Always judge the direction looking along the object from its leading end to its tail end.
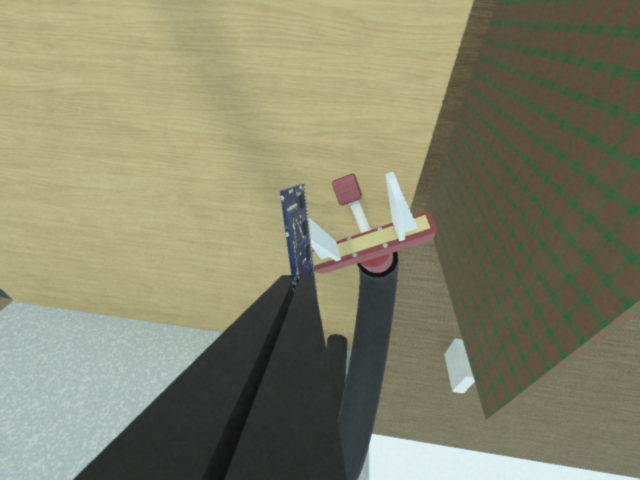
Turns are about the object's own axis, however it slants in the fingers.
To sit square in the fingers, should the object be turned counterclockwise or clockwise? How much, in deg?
Counterclockwise, 7 degrees
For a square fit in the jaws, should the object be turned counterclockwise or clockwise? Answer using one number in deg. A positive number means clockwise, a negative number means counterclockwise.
-7
